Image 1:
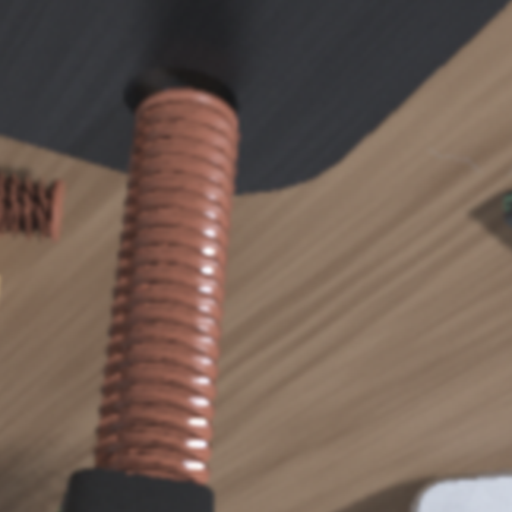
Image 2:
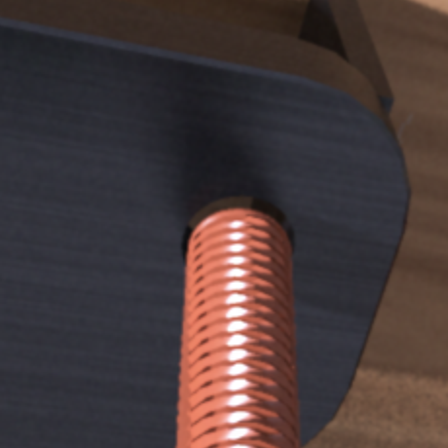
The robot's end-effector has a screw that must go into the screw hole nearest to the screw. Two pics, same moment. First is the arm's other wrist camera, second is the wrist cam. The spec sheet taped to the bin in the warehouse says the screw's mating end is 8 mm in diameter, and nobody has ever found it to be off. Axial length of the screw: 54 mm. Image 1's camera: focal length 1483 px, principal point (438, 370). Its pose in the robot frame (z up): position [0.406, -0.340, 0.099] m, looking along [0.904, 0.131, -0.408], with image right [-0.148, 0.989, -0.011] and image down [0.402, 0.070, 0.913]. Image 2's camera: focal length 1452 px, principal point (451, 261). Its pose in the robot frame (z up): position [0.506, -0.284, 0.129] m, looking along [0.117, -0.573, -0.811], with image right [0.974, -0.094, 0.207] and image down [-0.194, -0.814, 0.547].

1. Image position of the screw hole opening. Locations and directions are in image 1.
(181, 101)

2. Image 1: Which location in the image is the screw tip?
(187, 119)

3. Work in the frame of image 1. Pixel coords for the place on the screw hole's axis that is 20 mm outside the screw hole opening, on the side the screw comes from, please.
(158, 336)

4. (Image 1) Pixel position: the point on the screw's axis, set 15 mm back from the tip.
(170, 285)

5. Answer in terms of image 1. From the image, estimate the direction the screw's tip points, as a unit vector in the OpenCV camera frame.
[0.00, -0.87, 0.49]

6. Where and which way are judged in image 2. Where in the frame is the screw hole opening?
(238, 244)

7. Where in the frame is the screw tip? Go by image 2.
(239, 249)

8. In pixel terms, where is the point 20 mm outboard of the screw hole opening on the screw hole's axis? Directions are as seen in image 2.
(264, 405)

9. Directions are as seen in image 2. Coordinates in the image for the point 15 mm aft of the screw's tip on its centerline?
(239, 371)

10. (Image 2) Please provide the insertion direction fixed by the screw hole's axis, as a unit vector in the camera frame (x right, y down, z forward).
[-0.21, -0.55, 0.81]

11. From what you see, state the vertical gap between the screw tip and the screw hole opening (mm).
1.6

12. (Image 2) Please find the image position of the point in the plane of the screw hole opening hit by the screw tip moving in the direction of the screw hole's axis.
(237, 238)

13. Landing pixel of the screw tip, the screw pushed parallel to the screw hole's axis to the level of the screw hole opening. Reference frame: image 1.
(189, 102)

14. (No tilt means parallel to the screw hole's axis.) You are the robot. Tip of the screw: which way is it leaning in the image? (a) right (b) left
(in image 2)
a

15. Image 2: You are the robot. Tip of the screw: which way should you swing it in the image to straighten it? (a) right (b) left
b

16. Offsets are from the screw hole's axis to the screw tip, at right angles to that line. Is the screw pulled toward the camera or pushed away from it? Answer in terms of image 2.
pulled

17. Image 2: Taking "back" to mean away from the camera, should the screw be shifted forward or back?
back

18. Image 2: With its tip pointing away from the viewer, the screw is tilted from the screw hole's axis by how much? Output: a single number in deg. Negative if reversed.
0
